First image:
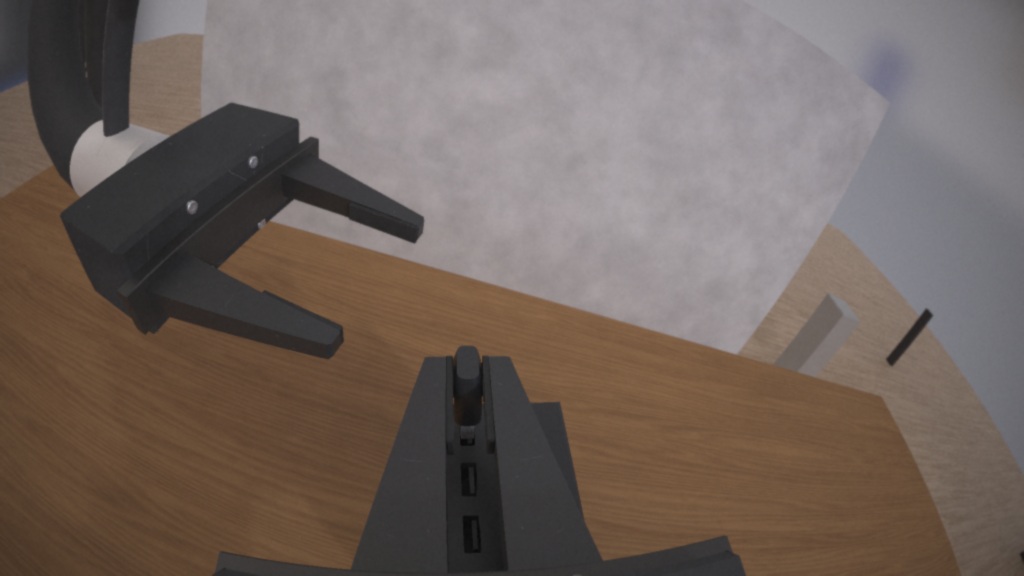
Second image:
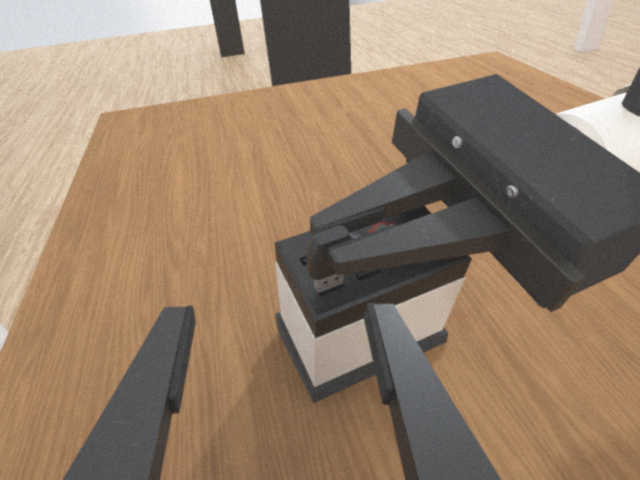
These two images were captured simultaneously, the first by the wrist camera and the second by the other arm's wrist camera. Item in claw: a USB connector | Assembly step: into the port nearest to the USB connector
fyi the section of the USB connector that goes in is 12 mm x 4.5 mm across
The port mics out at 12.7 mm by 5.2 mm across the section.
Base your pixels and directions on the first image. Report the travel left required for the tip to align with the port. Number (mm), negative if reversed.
-0.1
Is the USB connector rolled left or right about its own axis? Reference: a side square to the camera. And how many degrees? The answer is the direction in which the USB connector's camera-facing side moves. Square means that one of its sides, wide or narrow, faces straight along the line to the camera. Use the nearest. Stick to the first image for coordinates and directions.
Right, 2°
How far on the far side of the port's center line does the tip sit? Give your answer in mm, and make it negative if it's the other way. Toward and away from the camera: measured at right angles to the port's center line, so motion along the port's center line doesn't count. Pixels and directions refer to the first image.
1.0
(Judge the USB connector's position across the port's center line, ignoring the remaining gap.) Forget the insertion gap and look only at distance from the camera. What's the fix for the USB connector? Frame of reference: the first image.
Move it toward the camera.
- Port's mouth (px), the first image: [467, 430]
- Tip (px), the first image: [466, 424]
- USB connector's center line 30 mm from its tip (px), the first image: [467, 367]
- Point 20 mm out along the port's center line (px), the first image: [467, 395]
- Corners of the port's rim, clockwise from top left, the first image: [459, 416], [473, 415], [475, 445], [460, 445]
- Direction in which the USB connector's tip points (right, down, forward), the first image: [-0.07, 0.78, 0.62]
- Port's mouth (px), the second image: [330, 286]
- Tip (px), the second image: [328, 284]
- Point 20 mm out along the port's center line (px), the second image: [331, 258]
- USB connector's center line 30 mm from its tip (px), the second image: [330, 239]
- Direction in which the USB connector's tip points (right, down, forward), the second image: [-0.01, 0.66, 0.75]
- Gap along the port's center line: 2.4 mm
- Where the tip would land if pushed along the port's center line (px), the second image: [328, 287]
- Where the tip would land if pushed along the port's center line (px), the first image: [466, 428]
